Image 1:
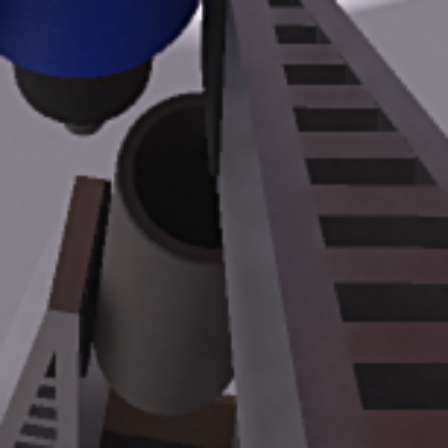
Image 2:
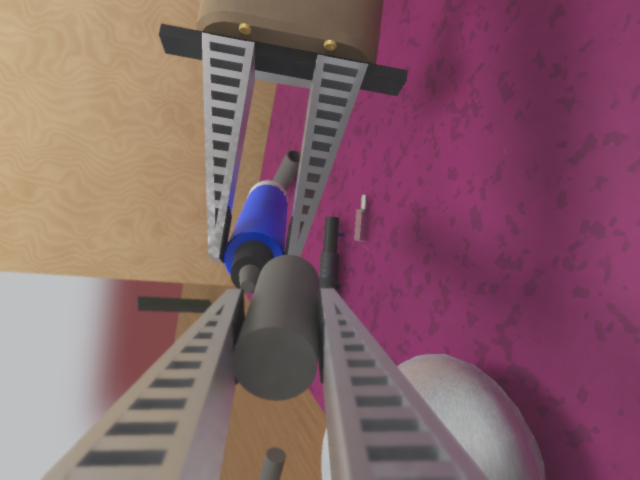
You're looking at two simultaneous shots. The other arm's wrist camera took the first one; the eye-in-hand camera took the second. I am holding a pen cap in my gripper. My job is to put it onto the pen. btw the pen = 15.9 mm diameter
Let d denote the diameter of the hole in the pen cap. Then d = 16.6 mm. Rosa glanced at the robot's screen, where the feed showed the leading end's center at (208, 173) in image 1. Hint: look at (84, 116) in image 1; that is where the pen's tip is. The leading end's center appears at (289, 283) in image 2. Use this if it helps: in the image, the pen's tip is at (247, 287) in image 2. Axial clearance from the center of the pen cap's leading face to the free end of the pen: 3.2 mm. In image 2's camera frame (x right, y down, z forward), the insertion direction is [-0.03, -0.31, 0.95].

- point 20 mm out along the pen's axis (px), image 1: (85, 201)
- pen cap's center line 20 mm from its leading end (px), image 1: (189, 250)
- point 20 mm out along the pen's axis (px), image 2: (240, 313)
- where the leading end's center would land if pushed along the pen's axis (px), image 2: (289, 279)
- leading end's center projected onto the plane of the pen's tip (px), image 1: (210, 159)
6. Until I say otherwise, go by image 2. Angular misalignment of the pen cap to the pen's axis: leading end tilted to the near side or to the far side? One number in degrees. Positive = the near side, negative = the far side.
+1
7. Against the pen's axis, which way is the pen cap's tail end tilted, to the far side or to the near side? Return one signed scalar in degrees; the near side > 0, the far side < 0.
-1
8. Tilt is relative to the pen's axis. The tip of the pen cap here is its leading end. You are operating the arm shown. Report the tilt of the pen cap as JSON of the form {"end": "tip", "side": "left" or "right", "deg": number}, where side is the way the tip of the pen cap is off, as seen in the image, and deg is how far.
{"end": "tip", "side": "right", "deg": 3}
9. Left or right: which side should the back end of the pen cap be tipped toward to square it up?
Right
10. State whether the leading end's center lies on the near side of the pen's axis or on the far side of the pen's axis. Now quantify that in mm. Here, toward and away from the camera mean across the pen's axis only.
4.8 mm to the near side
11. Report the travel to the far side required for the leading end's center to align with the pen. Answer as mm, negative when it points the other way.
+4.8
